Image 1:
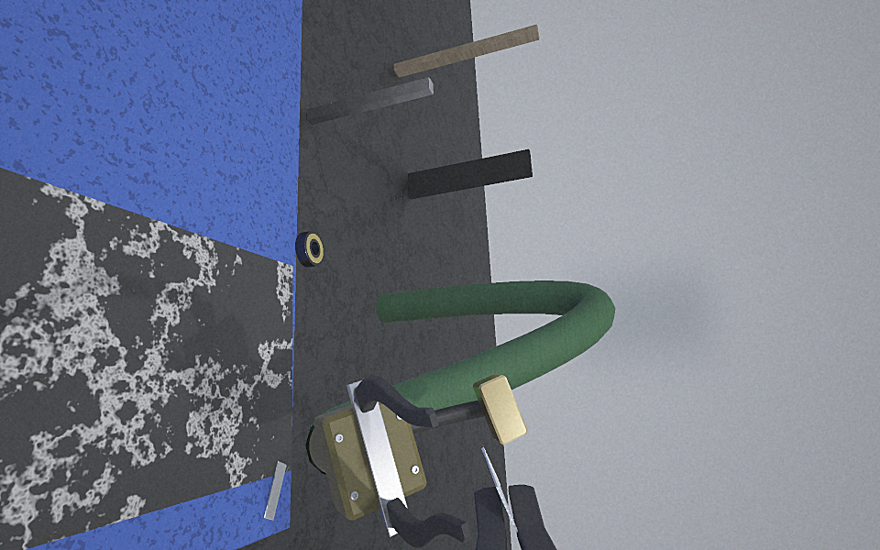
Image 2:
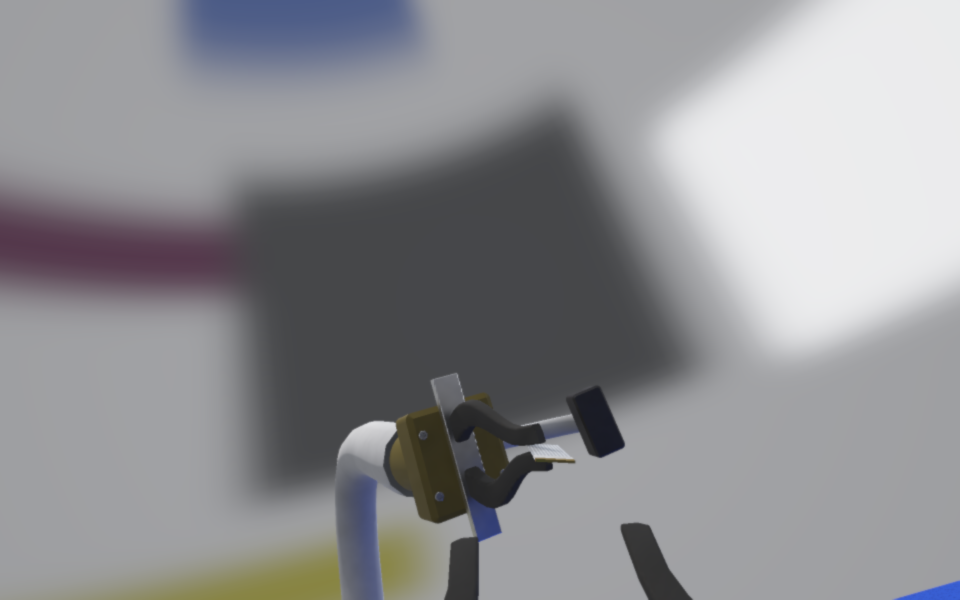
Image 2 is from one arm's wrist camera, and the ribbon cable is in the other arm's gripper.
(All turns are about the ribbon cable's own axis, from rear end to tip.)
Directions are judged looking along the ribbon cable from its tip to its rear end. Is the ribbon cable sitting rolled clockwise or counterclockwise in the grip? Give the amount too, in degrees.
clockwise, 19°
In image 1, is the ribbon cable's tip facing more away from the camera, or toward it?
away
